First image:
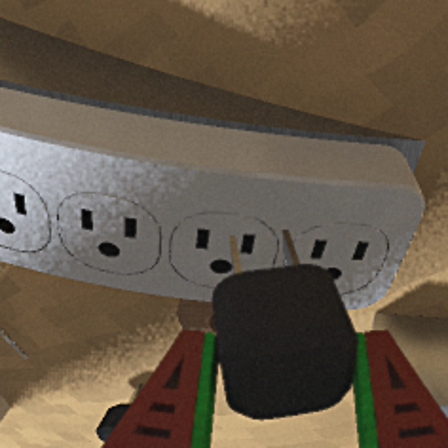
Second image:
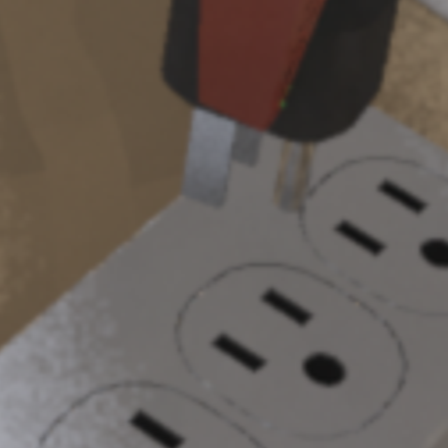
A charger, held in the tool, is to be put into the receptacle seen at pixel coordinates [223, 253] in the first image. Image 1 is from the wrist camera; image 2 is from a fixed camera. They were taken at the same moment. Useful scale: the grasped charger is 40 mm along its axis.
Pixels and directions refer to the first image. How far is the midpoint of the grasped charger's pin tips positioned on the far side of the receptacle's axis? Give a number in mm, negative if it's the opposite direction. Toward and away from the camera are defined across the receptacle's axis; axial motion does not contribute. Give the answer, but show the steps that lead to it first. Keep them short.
The first image: tip at (260, 257), receptacle at (223, 253)
The second image: tip at (251, 192), receptacle at (291, 348)
Let g be the gap along the axis, d the offset away from the first image's camera, and s the offset to the right in the first image
s ≈ 9.7 mm
In the first image it looks 0.5 mm out along the axis: 0.73 g + 0.69 d - 0.03 s = 0.5
In the second image it looks -12.2 mm across the axis (right is positive): 0.97 d + 0.24 s = -12.2
Solving: g = 15.2 mm, d = -15.0 mm
Final answer: -15.0

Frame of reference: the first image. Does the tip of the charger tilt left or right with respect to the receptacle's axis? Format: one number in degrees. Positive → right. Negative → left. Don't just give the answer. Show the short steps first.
Tip at (260, 257)
30 mm back along its center line: (283, 347)
If it were straight, that would be at (265, 357)
The difference has a component of 17.6 px right
At about 5.01 px/mm, that's 17.6 / 5.01 = 3.5 mm
Its tail end leans asin(3.5 / 30) = 7° that way, so its tip points left
Final answer: -7

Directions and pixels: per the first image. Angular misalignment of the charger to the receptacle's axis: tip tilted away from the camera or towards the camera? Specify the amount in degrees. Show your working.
Tip at (260, 257)
30 mm back along its center line: (283, 347)
If it were straight, that would be at (265, 357)
The difference has a component of 8.0 px towards the camera
At about 2.45 px/mm, that's 8.0 / 2.45 = 3.3 mm
Its tail end leans asin(3.3 / 30) = 6° that way, so its tip points away from the camera
Final answer: away, 6°

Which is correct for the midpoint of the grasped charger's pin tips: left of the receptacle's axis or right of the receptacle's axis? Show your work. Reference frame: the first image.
Tip at (260, 257), receptacle at (223, 253)
Gap along the axis ≈ 15.3 mm
Pushed straight in, it lands at (258, 217)
Its miss has a component of 35.1 px right
Scale that way ≈ 3.61 px/mm
Offset = 35.1 / 3.61 = 9.7 mm
Final answer: right

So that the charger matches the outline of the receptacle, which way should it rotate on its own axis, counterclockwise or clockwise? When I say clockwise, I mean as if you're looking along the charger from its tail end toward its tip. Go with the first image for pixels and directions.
clockwise

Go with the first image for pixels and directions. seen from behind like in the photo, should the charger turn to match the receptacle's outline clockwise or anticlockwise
clockwise
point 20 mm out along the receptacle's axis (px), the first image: (221, 307)
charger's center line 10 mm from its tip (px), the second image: (261, 135)
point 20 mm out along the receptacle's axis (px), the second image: (320, 253)
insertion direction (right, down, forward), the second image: [-0.17, 0.73, 0.67]
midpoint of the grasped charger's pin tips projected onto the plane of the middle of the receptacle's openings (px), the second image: (231, 263)
